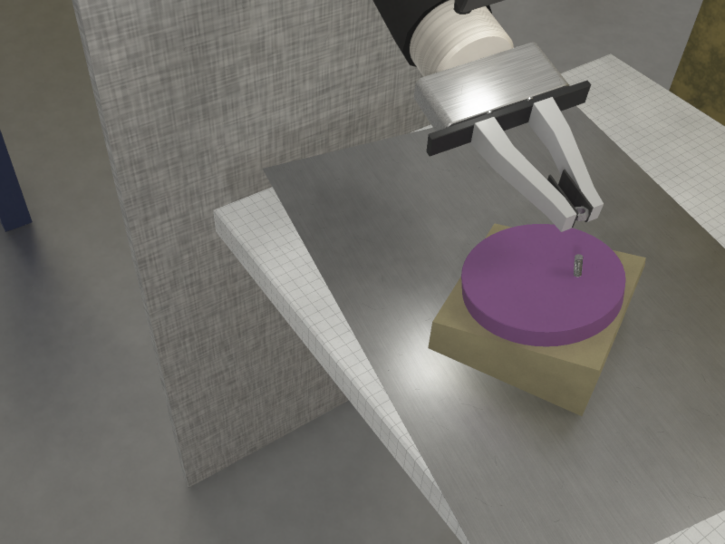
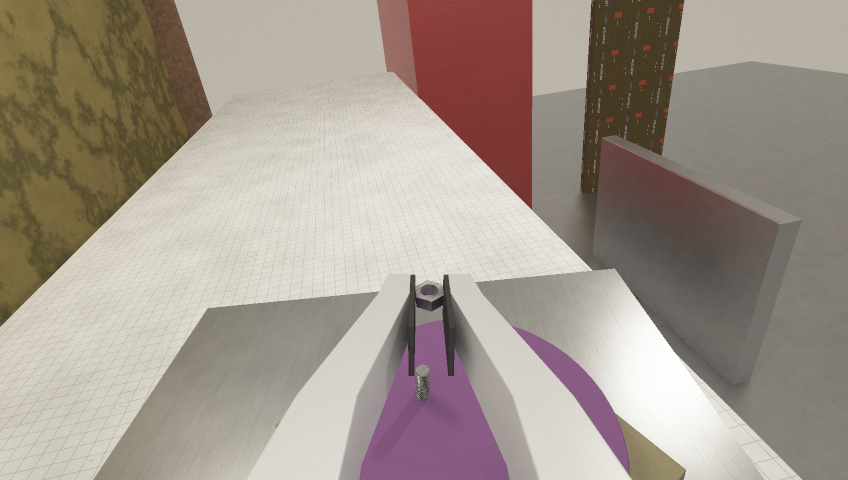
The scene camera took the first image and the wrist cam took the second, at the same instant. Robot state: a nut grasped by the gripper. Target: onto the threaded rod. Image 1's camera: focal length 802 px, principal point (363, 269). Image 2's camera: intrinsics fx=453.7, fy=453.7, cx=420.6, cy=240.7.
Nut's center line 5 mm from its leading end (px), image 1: (580, 211)
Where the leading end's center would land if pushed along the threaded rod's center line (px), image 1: (577, 258)
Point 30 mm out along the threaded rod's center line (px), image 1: (581, 223)

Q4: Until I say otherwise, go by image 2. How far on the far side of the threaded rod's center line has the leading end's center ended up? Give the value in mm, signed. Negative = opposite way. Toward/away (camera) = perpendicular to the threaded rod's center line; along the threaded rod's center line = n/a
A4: 1.2

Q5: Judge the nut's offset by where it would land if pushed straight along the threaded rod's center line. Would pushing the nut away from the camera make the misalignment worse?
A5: Yes
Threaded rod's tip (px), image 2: (422, 370)
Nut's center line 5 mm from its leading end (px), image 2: (429, 290)
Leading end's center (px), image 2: (429, 301)
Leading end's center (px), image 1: (580, 216)
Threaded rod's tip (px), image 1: (578, 256)
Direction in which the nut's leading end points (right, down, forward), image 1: [0.12, 0.74, 0.66]
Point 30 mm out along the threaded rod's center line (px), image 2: (422, 318)
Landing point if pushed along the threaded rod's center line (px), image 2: (428, 367)
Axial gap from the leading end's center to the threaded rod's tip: 37.8 mm
